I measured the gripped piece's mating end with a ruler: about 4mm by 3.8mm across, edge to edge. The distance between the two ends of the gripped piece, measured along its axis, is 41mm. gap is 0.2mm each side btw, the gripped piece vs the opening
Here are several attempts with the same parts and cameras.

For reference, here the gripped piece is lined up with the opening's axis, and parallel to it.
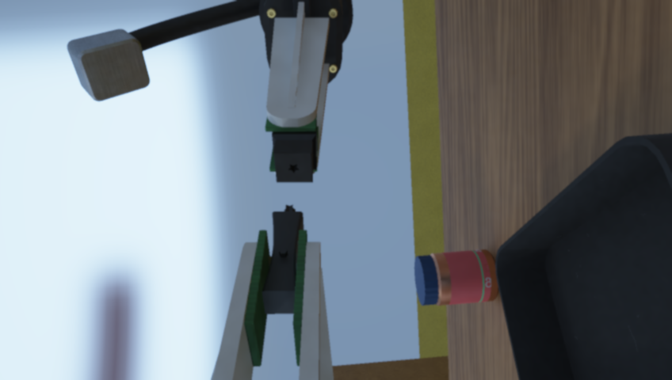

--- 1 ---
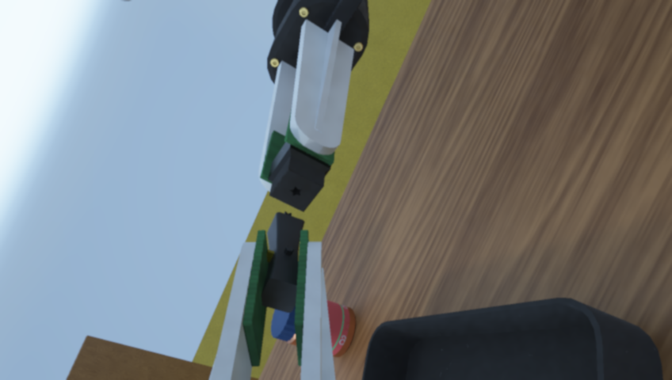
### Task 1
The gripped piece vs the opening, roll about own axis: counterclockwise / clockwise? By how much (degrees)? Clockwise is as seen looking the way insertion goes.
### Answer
8 deg counterclockwise
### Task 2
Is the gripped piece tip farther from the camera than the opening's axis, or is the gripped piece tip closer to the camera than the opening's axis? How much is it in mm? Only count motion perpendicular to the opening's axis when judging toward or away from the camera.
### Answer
6 mm farther
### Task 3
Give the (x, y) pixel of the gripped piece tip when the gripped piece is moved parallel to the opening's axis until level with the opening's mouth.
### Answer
(289, 202)

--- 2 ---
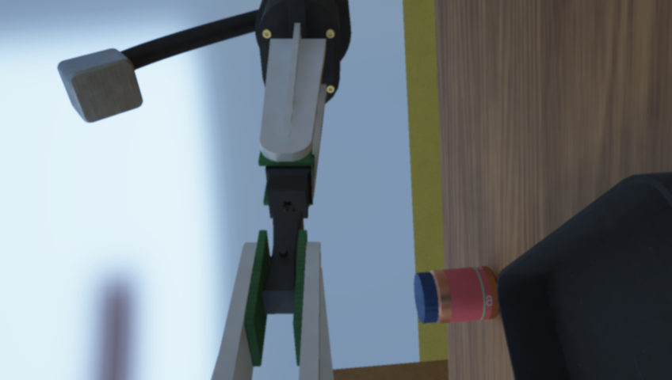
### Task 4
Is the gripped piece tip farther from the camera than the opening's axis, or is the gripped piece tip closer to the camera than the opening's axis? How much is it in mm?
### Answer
7 mm closer
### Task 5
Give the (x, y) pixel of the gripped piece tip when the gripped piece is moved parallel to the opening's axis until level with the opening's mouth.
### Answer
(291, 191)

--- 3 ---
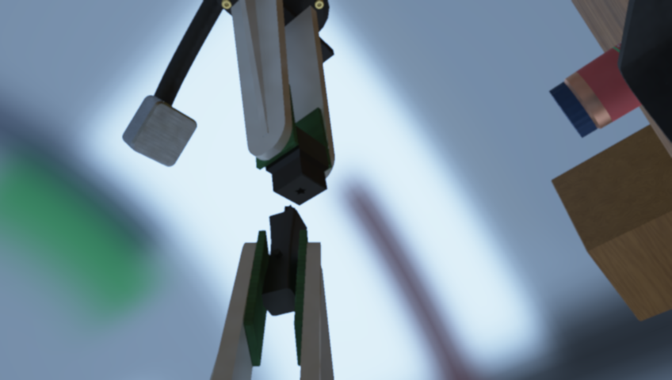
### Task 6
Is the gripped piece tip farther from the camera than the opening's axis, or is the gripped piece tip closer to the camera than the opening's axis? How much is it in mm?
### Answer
6 mm closer
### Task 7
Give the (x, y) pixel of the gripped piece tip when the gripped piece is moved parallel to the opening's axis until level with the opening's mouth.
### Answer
(286, 183)

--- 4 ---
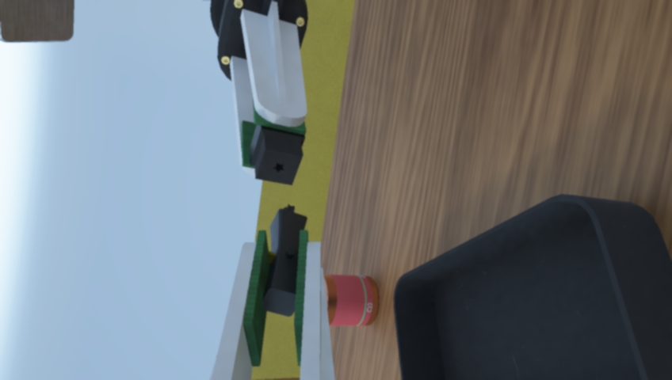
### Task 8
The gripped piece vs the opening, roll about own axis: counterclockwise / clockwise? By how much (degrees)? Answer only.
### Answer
5 deg clockwise
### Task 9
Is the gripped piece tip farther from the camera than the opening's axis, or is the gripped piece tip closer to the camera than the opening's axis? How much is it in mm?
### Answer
5 mm farther
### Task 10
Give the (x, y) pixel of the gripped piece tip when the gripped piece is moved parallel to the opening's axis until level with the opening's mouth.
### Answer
(285, 177)

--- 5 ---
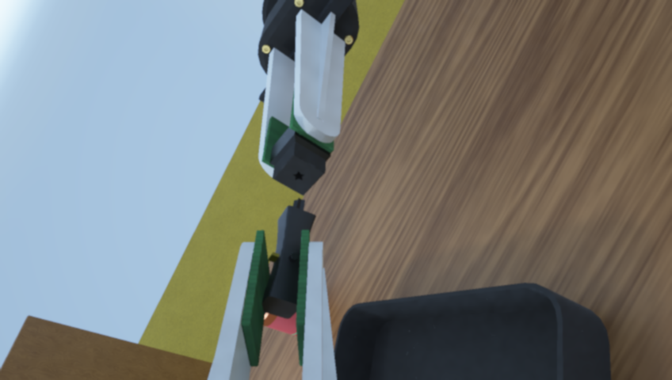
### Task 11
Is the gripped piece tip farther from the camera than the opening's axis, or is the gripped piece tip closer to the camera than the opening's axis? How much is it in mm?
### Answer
4 mm closer
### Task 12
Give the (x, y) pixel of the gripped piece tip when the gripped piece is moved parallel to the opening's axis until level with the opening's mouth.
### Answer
(302, 167)

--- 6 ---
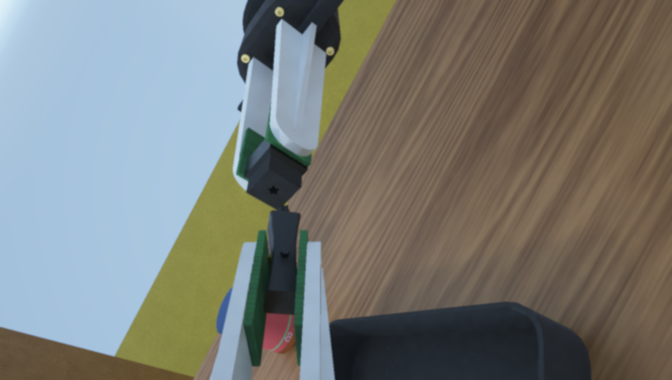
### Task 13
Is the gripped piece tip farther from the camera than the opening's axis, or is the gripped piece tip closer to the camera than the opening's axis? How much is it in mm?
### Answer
1 mm closer
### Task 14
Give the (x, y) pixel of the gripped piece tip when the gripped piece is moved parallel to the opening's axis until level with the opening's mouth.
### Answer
(285, 189)
